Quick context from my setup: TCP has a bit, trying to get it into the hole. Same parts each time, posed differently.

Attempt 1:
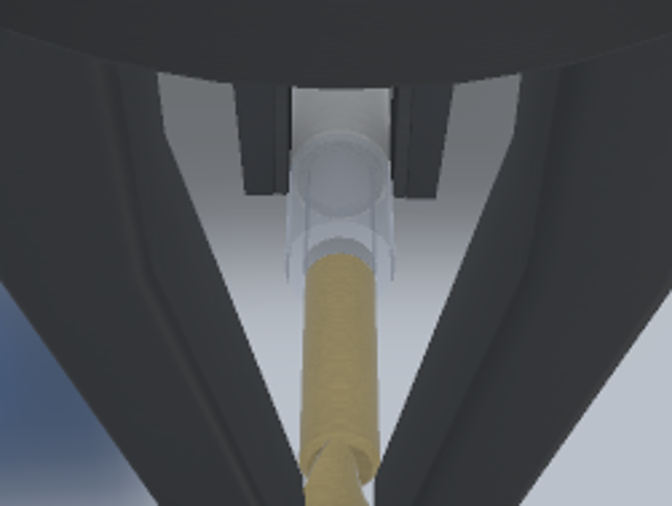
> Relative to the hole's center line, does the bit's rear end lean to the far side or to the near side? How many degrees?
2.2° to the near side
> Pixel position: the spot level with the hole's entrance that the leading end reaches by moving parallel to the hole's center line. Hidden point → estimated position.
[340, 244]

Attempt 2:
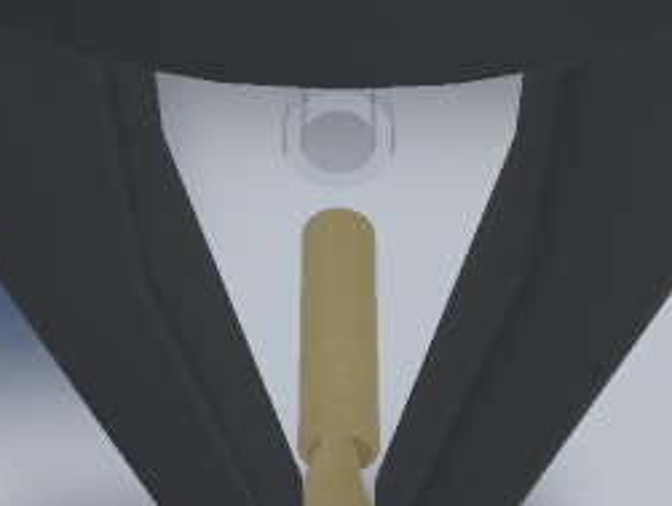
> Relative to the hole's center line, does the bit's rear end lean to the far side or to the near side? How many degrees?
0.1° to the near side
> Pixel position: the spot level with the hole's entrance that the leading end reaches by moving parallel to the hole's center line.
[338, 142]

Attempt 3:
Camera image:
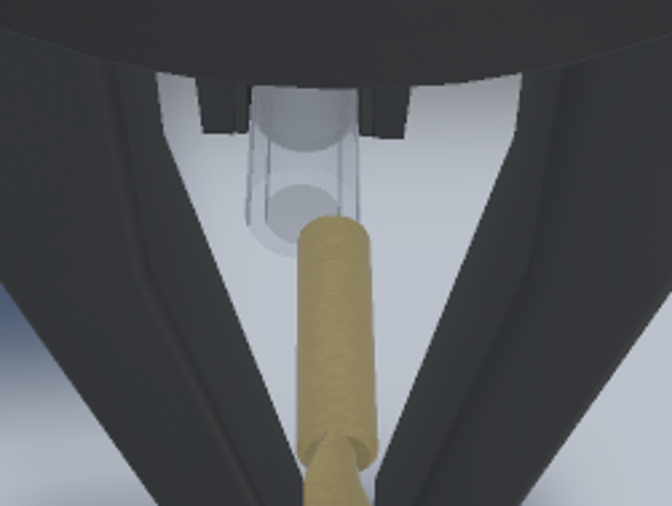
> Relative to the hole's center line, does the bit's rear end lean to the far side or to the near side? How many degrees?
1.4° to the near side
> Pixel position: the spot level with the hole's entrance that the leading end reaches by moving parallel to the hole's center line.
[333, 202]

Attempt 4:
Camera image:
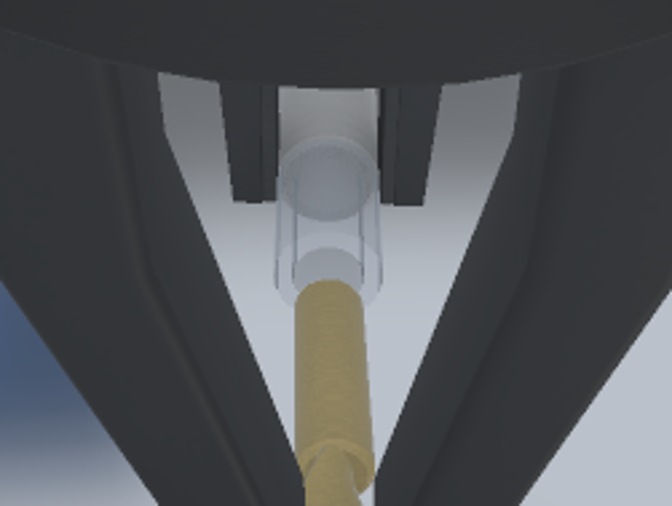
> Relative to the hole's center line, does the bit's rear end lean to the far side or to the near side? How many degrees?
8.8° to the near side
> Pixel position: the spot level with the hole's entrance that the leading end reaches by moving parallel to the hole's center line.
[328, 270]
